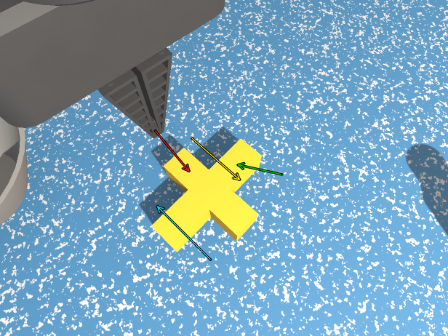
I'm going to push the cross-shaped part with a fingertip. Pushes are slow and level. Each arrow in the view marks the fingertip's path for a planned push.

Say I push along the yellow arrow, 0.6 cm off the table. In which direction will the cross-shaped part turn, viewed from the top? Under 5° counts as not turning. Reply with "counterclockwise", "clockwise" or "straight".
clockwise
